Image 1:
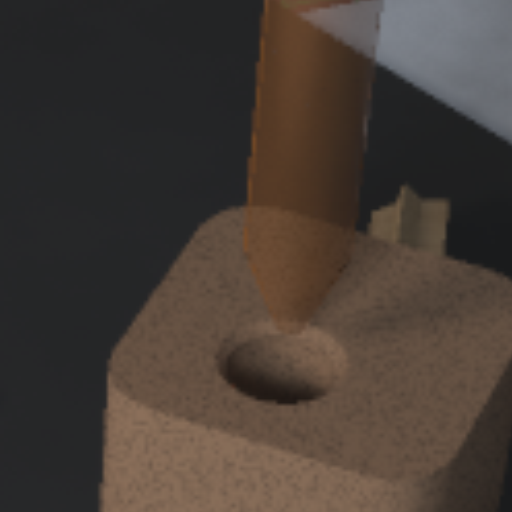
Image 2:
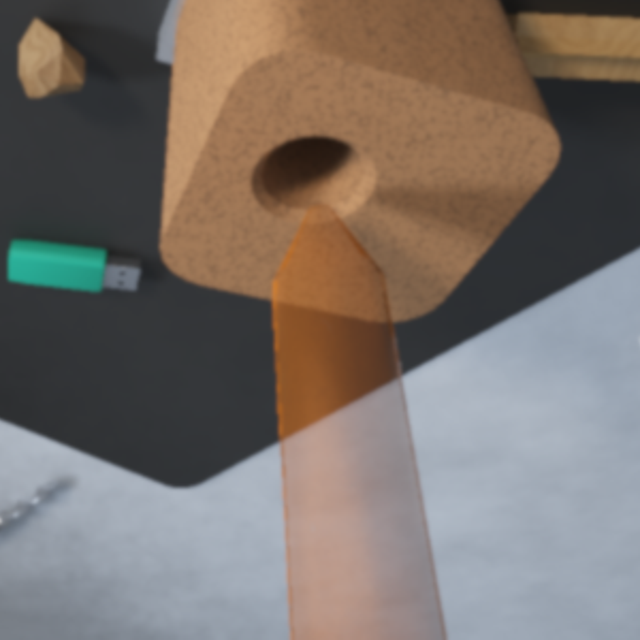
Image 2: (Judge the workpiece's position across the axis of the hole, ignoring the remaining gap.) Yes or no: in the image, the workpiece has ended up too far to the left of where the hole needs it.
No

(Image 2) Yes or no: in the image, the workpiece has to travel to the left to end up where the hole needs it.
Yes
